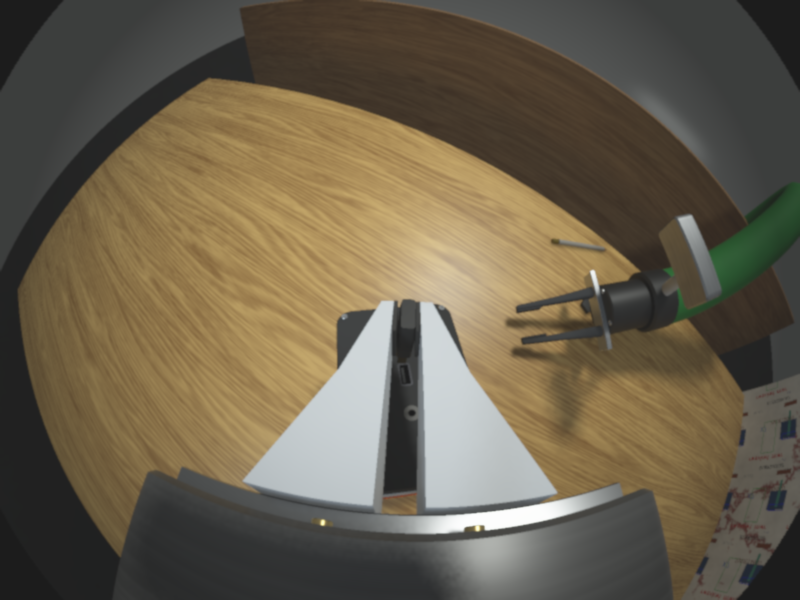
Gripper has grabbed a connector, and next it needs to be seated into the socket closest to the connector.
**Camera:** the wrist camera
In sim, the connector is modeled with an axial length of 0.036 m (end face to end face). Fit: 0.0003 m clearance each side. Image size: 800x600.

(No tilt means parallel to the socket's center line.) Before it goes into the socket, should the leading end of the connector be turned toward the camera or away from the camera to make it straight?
toward
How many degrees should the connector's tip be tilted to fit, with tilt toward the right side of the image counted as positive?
2°
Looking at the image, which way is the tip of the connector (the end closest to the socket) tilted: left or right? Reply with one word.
left
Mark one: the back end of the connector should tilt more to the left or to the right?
left
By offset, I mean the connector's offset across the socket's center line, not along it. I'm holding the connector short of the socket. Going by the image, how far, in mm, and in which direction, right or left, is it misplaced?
2.8 mm, left
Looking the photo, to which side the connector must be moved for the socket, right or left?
Right
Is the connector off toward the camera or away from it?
away
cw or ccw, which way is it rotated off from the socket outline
cw
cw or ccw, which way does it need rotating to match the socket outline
ccw
